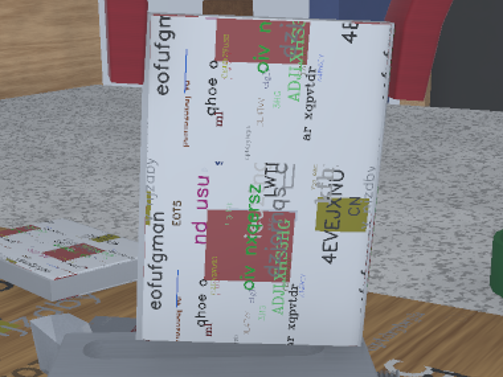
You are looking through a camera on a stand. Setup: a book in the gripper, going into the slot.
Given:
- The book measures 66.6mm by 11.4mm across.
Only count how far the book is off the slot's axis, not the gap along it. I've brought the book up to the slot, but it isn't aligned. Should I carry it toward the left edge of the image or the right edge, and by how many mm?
The left edge, 14 mm
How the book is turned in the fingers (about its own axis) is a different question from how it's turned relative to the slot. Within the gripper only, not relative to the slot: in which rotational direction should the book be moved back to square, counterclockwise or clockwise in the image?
Counterclockwise
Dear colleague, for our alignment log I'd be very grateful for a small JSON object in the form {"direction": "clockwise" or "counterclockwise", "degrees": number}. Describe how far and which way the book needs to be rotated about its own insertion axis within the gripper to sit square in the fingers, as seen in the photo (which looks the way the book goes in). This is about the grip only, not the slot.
{"direction": "counterclockwise", "degrees": 5}
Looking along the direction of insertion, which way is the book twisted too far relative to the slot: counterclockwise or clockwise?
counterclockwise
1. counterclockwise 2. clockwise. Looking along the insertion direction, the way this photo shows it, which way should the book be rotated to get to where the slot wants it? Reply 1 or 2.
2
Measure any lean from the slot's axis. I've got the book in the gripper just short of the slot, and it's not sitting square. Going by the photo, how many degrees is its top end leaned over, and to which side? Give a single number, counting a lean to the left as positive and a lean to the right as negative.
-4°
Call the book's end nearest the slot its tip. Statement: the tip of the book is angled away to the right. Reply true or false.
false
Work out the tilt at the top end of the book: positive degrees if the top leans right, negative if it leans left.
+4°
